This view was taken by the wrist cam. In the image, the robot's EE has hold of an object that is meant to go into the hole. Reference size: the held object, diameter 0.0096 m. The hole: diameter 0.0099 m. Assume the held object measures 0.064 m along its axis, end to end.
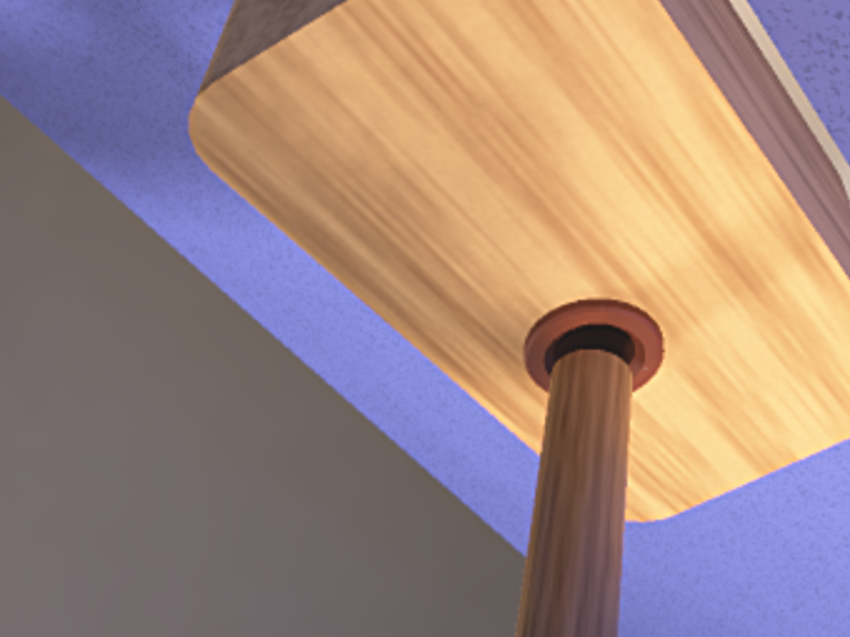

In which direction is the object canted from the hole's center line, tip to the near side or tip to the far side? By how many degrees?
3° to the far side
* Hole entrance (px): (594,358)
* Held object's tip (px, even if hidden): (592,375)
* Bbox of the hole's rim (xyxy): [553, 330, 635, 386]
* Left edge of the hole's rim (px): (553,362)
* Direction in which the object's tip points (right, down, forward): [0.00, -0.59, 0.81]
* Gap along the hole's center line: 1.9 mm
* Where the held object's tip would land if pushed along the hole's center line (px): (591,363)
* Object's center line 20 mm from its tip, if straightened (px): (602,519)
